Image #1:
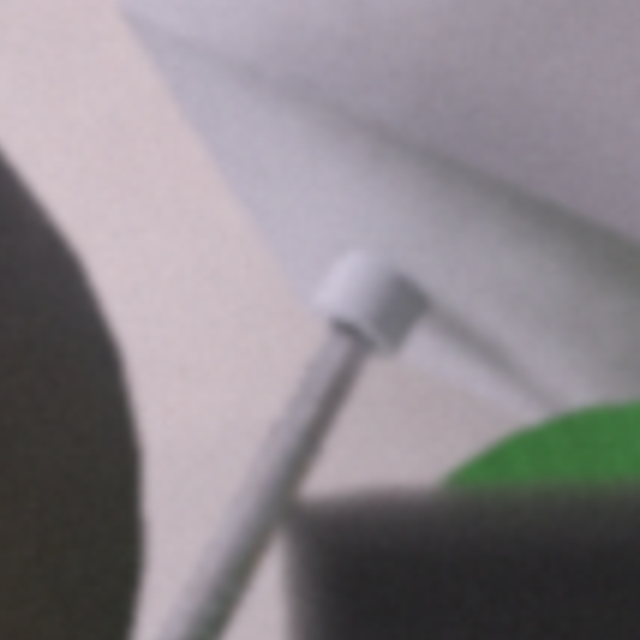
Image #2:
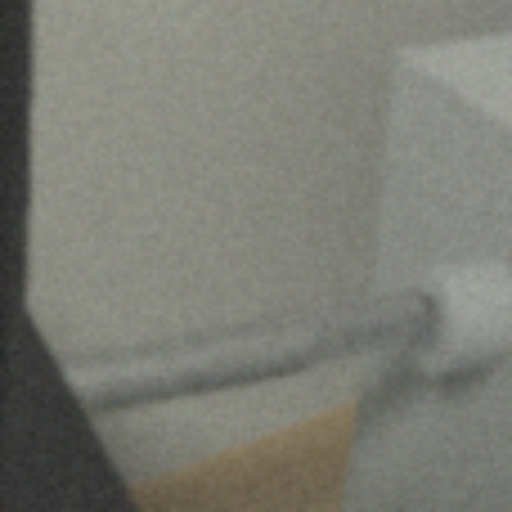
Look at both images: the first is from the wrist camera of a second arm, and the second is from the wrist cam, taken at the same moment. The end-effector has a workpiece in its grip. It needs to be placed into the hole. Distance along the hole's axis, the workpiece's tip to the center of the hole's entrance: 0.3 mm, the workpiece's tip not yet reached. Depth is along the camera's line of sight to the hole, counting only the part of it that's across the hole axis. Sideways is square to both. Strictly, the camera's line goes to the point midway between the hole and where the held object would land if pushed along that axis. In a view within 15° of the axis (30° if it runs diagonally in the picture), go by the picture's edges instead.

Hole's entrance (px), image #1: x=353, y=332
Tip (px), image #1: x=350, y=339
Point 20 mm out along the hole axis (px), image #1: x=231, y=523
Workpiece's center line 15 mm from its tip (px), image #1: x=272, y=486
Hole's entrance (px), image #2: x=428, y=323
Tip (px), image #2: x=420, y=313
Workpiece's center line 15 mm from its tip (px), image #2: x=243, y=353
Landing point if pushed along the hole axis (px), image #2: x=423, y=312
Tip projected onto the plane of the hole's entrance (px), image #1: x=352, y=336
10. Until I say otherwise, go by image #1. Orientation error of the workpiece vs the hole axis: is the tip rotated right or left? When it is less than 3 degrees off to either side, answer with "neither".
Left
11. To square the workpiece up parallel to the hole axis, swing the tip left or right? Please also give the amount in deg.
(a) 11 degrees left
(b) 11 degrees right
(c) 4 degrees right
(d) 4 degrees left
c
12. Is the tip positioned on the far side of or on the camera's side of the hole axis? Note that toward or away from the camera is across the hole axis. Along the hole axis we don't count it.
Far side
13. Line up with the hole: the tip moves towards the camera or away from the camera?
Towards
